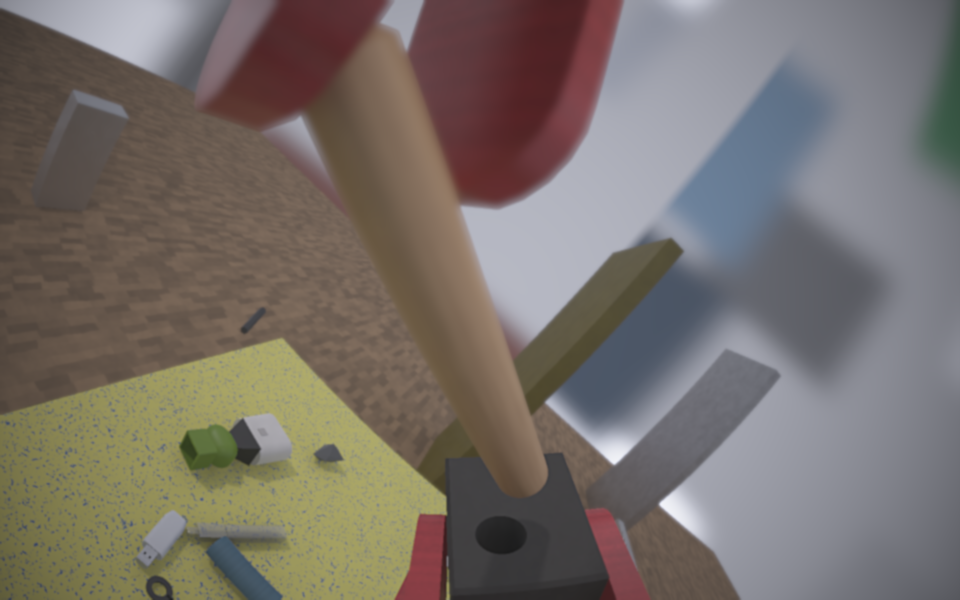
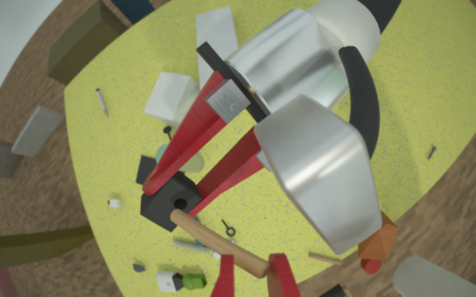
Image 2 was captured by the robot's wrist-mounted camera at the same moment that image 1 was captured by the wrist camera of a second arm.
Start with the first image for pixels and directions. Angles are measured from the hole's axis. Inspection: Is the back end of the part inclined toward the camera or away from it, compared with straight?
The back end is inclined 24° toward the camera.

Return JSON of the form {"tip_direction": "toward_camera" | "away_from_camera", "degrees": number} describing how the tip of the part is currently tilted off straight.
{"tip_direction": "away_from_camera", "degrees": 24}

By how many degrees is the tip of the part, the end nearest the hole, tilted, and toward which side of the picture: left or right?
14° to the right

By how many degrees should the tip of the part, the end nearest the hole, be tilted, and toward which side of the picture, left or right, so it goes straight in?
14° to the left

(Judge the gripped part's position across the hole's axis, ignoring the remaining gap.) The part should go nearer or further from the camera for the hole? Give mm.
Nearer, 4 mm.

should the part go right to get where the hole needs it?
no
